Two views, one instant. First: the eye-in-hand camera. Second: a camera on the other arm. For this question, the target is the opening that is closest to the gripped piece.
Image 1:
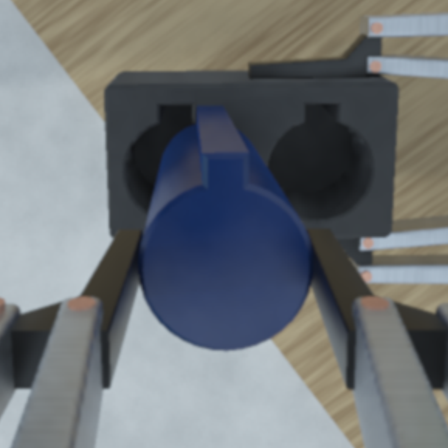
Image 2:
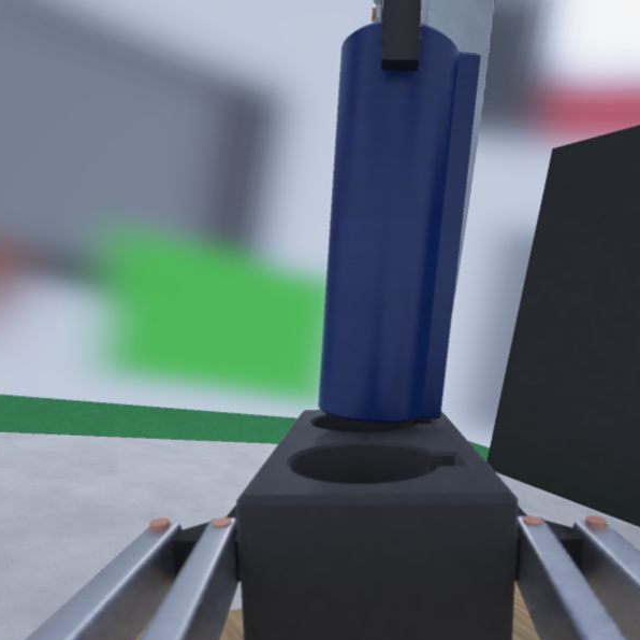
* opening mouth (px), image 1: [177, 172]
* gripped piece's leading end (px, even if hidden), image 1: [210, 171]
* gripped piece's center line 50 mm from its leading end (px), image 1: [215, 199]
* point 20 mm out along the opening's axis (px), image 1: [174, 187]
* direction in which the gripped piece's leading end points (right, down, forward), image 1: [-0.02, -0.12, 0.99]
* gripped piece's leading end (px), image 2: [369, 411]
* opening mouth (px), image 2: [364, 420]
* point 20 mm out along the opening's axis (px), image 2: [364, 369]
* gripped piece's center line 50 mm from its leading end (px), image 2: [381, 271]
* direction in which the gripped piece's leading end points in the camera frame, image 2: [-0.08, 0.98, 0.17]
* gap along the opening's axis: 5.7 mm
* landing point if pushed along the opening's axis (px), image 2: [369, 427]
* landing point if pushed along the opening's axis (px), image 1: [210, 167]

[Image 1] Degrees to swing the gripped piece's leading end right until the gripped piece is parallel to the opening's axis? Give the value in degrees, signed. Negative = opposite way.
1

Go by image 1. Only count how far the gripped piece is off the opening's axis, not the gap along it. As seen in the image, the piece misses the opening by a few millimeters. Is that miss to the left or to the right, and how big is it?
To the right, 12.9 mm

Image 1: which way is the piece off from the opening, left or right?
right

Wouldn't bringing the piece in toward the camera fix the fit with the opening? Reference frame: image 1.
No

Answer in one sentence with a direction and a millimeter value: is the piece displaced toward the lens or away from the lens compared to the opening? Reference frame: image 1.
It is displaced 2.8 mm toward the lens.

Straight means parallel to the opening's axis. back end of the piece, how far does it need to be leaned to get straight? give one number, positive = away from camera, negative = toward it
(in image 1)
+5°

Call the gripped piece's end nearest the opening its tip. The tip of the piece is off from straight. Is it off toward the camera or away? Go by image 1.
away

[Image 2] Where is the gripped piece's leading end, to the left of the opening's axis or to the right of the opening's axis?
right

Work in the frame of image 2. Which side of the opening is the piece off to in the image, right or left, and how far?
Right, 2.0 mm
